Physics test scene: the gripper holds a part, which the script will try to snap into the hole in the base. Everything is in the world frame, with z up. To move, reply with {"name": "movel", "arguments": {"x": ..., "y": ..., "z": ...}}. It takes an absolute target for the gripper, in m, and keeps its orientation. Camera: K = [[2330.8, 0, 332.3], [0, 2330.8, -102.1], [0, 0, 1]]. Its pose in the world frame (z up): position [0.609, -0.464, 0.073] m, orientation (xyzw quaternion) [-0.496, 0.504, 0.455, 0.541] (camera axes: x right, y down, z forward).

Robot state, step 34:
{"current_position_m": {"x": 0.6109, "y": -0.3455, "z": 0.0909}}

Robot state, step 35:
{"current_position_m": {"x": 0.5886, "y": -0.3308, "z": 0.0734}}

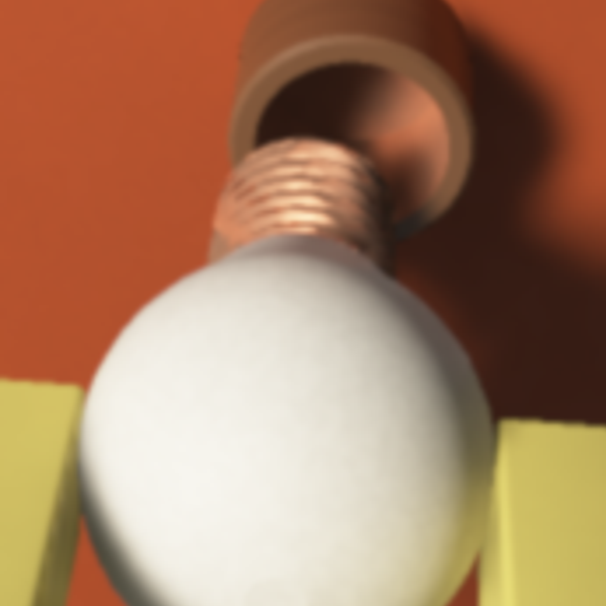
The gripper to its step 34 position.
{"name": "movel", "arguments": {"x": 0.6109, "y": -0.3455, "z": 0.0909}}
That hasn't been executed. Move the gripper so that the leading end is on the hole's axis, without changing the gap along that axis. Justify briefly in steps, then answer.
Now at {"x": 0.5886, "y": -0.3308, "z": 0.0734}
Move by {"x": 0.0044, "y": -0.0025, "z": -0.0026}
x: 0.5886 + 0.0044 = 0.5930
y: -0.3308 - 0.0025 = -0.3333
z: 0.0734 - 0.0026 = 0.0708
=> {"name": "movel", "arguments": {"x": 0.5930, "y": -0.3333, "z": 0.0708}}
